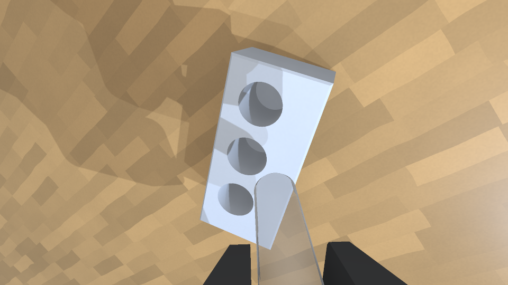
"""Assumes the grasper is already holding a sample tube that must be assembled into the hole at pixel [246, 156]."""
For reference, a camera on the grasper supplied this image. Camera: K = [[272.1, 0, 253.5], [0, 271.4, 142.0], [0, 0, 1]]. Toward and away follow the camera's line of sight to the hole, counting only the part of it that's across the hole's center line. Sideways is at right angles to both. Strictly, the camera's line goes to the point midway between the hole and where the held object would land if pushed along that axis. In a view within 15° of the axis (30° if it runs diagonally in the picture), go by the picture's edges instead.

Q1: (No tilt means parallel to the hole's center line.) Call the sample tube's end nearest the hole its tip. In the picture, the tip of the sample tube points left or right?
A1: left
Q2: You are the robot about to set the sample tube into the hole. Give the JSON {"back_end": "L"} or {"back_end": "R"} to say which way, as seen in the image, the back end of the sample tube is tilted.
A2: {"back_end": "R"}
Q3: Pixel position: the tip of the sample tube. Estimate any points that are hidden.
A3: (274, 188)
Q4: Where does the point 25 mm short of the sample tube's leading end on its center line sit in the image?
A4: (287, 267)
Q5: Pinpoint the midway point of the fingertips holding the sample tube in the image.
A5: (287, 266)
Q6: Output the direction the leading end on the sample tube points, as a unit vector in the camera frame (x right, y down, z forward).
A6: [-0.02, -0.42, 0.91]
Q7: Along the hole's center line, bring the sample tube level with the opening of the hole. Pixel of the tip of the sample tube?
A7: (284, 164)
